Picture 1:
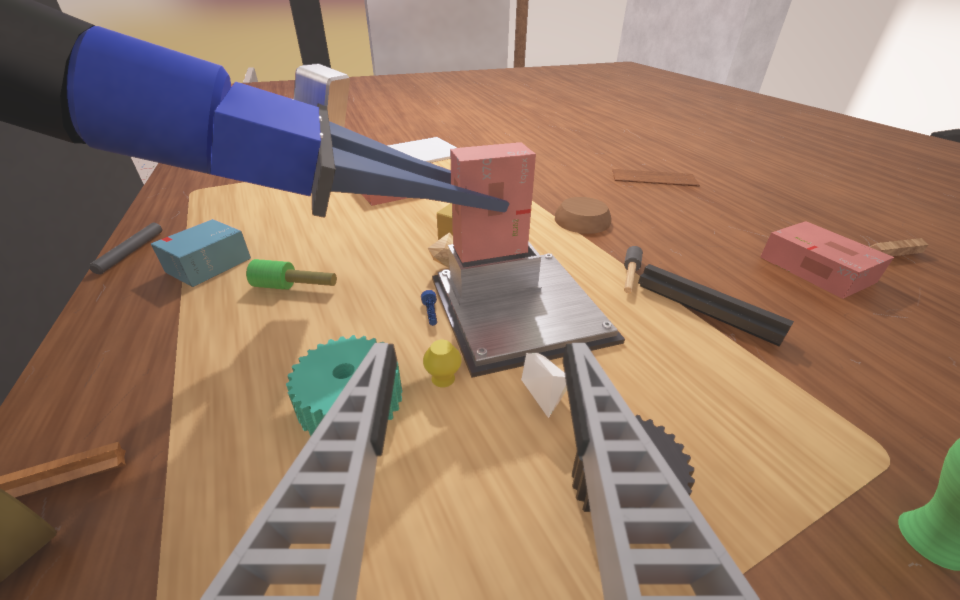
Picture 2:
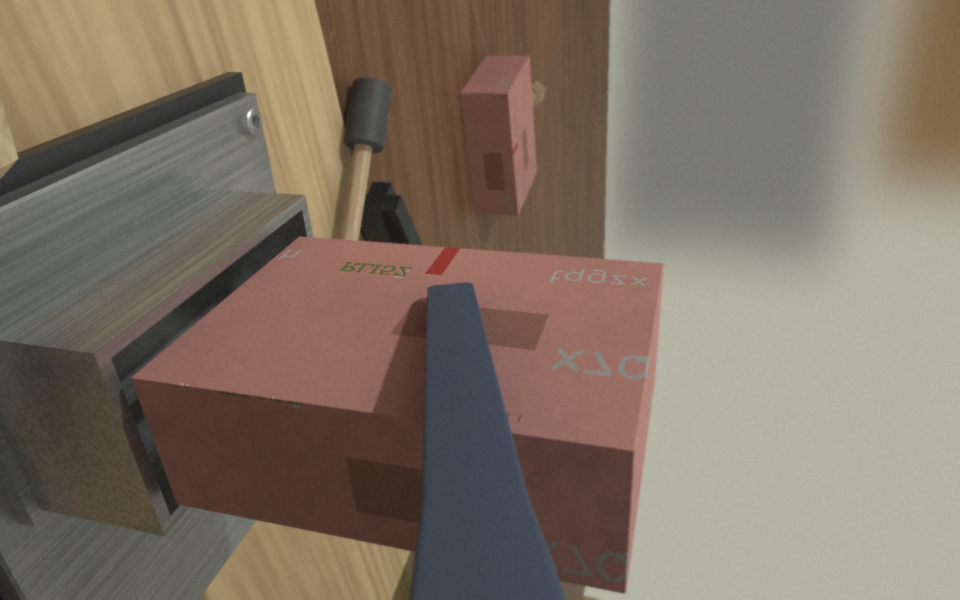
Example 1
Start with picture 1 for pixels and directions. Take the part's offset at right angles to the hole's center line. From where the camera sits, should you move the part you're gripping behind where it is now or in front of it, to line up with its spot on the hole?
Behind

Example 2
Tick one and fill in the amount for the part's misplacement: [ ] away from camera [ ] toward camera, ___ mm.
Toward camera, 1 mm

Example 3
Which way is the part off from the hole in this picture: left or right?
left

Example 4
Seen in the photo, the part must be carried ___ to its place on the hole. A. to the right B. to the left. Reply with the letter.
A
